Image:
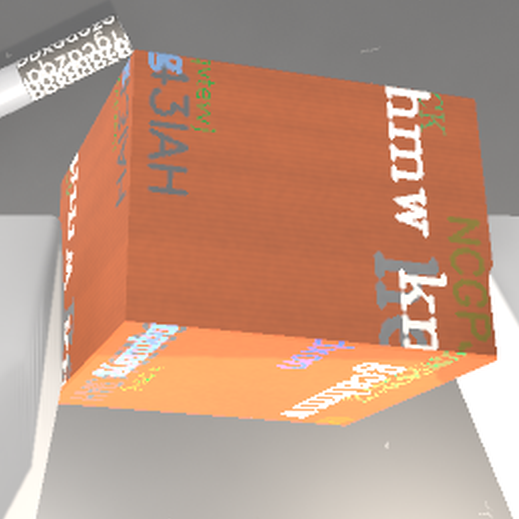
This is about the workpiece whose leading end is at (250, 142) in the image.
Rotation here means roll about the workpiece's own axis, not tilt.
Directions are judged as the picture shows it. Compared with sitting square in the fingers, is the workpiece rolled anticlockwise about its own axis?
no

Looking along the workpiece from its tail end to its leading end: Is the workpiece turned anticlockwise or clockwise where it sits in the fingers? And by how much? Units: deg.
17° clockwise

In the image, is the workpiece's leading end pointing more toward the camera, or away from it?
away

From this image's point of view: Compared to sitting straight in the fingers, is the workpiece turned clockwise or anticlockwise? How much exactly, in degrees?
17° clockwise

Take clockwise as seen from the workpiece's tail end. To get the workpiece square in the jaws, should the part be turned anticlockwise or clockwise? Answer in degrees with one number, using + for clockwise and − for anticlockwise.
-17
